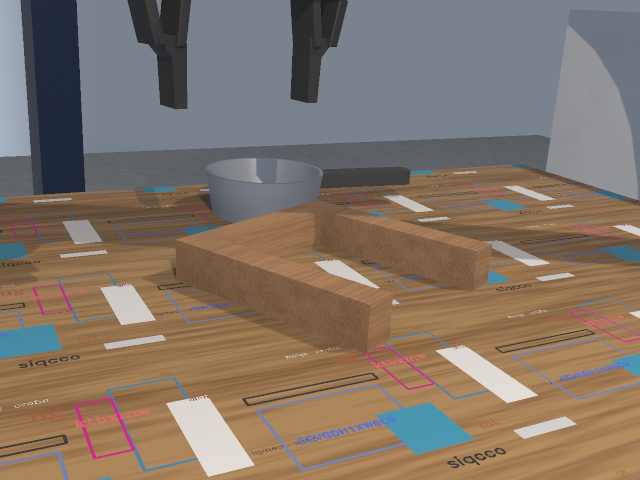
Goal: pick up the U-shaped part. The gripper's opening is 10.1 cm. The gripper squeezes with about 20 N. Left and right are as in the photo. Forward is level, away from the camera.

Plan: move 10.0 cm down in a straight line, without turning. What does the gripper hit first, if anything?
The U-shaped part
